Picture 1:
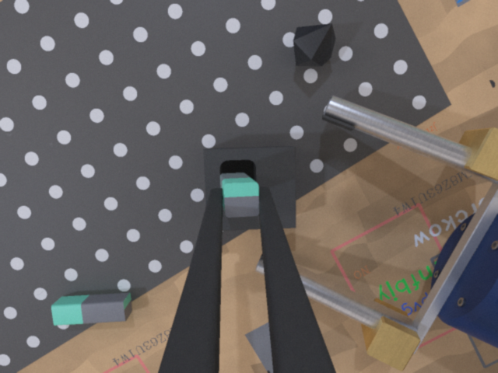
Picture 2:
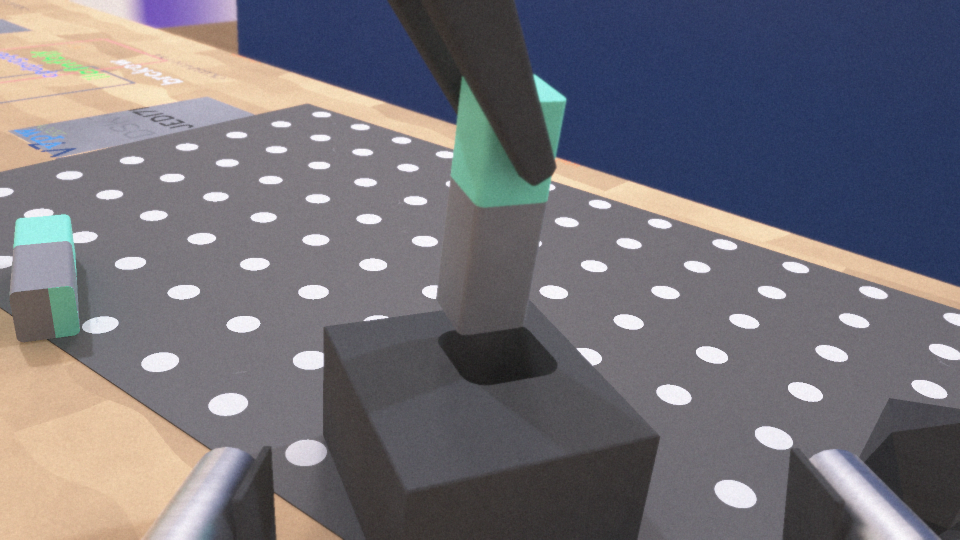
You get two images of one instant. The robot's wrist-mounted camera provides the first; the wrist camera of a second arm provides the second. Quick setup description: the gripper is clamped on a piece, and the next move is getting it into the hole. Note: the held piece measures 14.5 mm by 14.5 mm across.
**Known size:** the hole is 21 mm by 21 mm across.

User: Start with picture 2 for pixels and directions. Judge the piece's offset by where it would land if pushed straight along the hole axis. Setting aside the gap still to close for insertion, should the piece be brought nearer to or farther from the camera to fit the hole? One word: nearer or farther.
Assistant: nearer
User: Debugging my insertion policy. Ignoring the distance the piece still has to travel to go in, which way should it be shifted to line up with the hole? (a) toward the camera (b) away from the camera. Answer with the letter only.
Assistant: a
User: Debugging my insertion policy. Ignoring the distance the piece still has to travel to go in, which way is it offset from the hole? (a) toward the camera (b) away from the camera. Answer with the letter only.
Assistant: b
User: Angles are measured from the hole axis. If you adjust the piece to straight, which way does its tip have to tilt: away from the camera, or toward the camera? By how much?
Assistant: Toward the camera, 4 degrees
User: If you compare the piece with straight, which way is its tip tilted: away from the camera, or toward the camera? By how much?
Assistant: Away from the camera, 4 degrees
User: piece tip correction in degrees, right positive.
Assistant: 3
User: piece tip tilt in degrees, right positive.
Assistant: -3
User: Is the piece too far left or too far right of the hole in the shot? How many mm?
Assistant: Left, 4 mm
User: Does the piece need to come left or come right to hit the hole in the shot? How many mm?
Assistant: Right, 4 mm
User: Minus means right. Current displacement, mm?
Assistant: 4 mm
